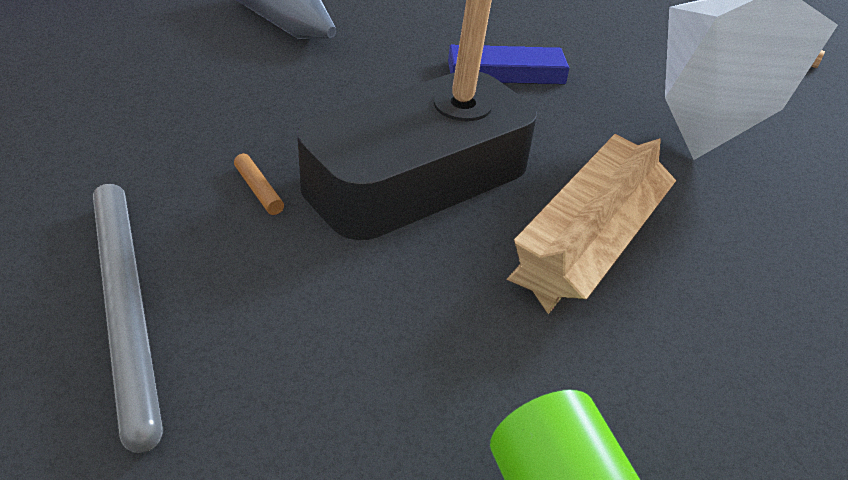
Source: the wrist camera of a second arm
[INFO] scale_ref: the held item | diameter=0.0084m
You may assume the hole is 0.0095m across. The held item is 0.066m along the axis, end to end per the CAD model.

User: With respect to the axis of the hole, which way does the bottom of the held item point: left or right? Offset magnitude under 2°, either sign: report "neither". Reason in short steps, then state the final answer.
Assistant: Bottom at (462, 100)
30 mm back along its center line: (475, 20)
If it were straight, that would be at (470, 23)
The difference has a component of 4.3 px right
At about 2.93 px/mm, that's 4.3 / 2.93 = 1.5 mm
Its top leans asin(1.5 / 30) = 3° that way, so its bottom points left
Answer: left
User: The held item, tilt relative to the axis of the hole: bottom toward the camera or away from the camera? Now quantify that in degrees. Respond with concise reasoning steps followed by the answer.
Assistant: If it were straight, the held item would be seen about 59° from end-on
It's seen about 66° from end-on
Its top leans 66 - 59 = 7° away from the camera, so its bottom points toward the camera
Answer: toward, 7°
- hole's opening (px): (463, 101)
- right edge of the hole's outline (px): (476, 103)
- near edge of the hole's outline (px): (462, 108)
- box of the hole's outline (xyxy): [450, 95, 476, 108]
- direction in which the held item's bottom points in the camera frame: [-0.13, 0.81, 0.57]
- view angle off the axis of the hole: 59°
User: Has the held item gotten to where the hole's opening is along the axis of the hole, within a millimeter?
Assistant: yes
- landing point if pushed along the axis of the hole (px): (461, 101)
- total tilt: 8°
